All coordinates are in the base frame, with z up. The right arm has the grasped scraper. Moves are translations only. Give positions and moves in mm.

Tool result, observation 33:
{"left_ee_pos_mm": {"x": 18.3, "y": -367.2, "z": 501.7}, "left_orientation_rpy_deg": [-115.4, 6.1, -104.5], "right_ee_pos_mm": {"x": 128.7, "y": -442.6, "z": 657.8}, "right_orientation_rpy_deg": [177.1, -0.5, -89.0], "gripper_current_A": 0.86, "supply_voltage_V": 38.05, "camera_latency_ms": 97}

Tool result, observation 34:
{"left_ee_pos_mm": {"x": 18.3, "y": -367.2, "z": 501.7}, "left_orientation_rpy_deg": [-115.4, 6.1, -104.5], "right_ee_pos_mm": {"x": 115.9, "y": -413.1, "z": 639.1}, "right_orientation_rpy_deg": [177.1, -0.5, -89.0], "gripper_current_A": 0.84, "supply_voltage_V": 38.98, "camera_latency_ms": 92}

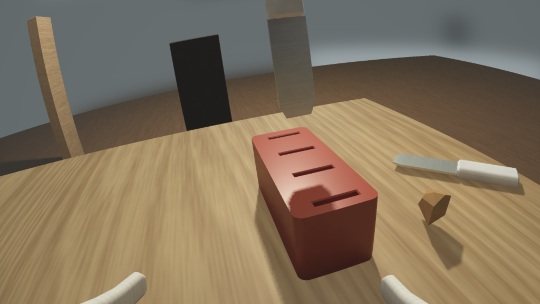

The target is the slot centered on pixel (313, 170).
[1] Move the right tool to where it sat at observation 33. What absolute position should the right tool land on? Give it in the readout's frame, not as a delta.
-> {"x": 128.7, "y": -442.6, "z": 657.8}
